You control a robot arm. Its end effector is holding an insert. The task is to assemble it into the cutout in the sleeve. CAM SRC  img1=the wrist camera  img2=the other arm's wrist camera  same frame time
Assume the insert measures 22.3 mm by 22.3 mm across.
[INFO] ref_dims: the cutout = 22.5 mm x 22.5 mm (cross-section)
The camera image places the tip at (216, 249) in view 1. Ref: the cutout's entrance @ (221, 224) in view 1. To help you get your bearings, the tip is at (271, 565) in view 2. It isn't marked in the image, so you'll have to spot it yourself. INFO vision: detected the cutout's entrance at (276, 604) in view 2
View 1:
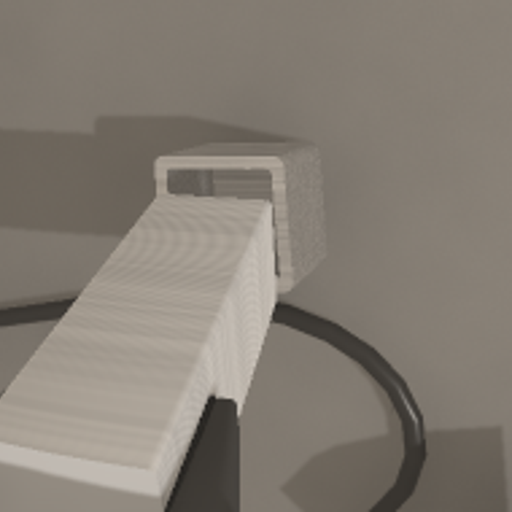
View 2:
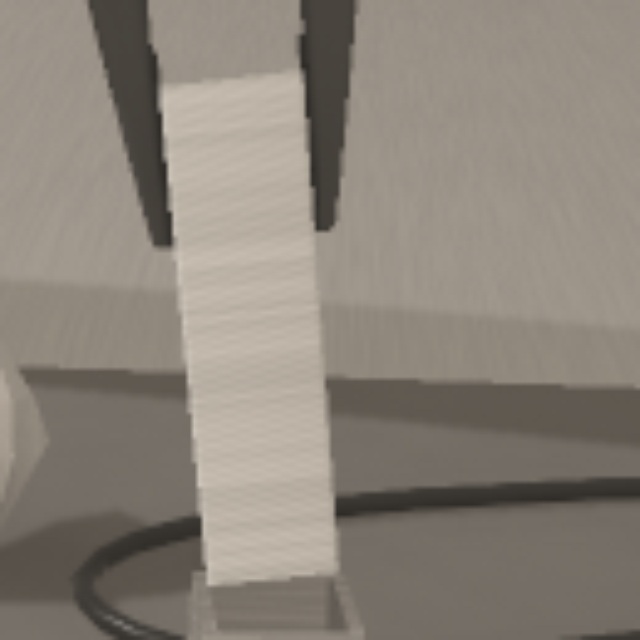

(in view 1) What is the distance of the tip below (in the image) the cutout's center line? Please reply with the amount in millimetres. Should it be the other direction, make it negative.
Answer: 3.9

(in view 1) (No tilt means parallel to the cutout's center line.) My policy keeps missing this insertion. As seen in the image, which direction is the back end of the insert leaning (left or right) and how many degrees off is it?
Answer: Right, 9 degrees

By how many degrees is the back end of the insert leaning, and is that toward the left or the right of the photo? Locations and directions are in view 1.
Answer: 9°, toward the right.

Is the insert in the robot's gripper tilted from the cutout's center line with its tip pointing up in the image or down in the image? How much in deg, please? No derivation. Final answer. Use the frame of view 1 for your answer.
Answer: up, 12°

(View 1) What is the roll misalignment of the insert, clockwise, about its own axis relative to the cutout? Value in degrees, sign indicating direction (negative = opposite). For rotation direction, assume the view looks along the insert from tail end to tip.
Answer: 5

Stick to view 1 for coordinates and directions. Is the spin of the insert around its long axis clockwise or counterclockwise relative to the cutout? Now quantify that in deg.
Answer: clockwise, 5°

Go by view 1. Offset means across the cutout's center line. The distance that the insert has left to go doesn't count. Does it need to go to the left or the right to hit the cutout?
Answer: left

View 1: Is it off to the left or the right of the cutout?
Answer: right
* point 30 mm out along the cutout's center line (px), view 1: (154, 257)
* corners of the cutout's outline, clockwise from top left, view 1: (165, 168), (271, 169), (280, 280), (175, 275)
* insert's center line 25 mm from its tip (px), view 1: (184, 312)
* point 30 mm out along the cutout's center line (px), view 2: (290, 436)
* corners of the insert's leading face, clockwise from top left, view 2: (208, 559), (332, 546), (339, 572), (207, 585)
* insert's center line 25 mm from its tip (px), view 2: (259, 418)
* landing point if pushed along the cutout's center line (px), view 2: (269, 594)
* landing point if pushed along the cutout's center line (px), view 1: (227, 243)
